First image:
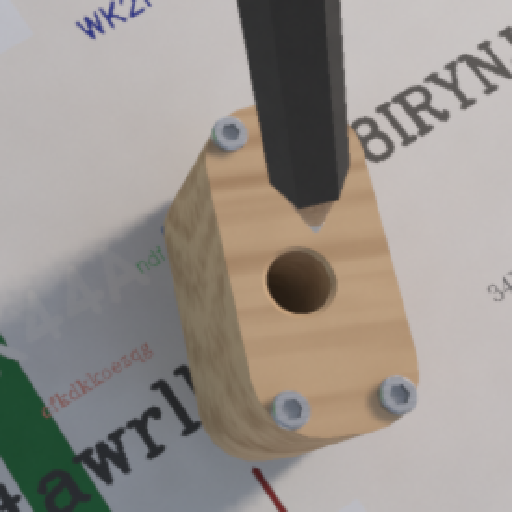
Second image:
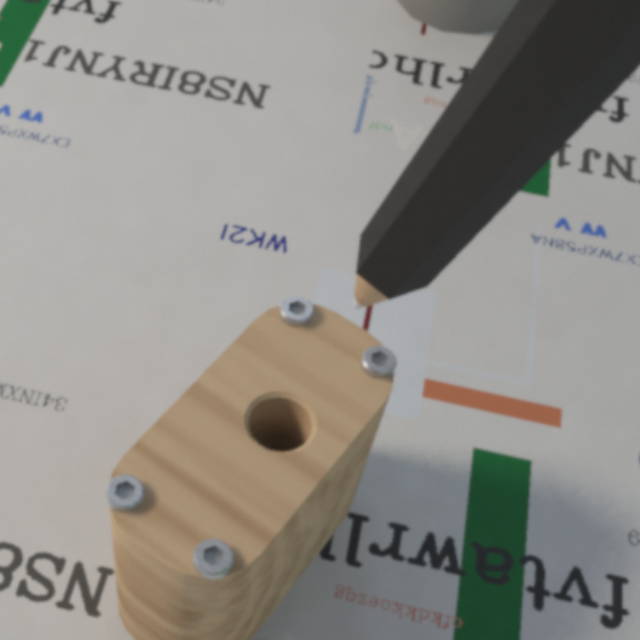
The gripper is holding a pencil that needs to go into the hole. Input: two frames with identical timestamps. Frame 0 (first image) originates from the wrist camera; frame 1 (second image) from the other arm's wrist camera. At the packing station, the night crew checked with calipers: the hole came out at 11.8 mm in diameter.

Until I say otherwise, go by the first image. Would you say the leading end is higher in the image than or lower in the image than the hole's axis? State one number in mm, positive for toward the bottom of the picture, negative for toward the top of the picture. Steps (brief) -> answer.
Leading end at [315, 229], hole at [299, 281]
Gap along the axis ≈ 41.1 mm
Pushed straight in, it lands at [253, 288]
Its miss has a component of 7.0 px toward the bottom of the picture
Scale that way ≈ 5.43 px/mm
Offset = 7.0 / 5.43 = 1.3 mm
Final answer: 1.3

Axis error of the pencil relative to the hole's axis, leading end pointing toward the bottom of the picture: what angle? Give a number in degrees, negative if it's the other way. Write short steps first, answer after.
Leading end at [315, 229]
50 mm back along its center line: [294, 48]
If it were straight, that would be at [440, 110]
The difference has a component of 72.6 px toward the top of the picture
At about 8.27 px/mm, that's 72.6 / 8.27 = 8.8 mm
Its back end leans asin(8.8 / 50) = 10° that way, so its leading end points toward the bottom of the picture
Final answer: 10

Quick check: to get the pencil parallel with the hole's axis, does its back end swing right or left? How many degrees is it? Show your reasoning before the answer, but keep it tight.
Leading end at [315, 229]
50 mm back along its center line: [294, 48]
If it were straight, that would be at [440, 110]
The difference has a component of 128.3 px left
At about 8.9 px/mm, that's 128.3 / 8.9 = 14.4 mm
Its back end leans asin(14.4 / 50) = 17° that way, so its leading end points right
Final answer: Right, 17 degrees
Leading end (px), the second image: [357, 305]
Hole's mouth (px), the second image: [280, 421]
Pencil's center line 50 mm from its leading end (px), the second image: [490, 141]
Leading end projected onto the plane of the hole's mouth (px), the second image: [319, 446]
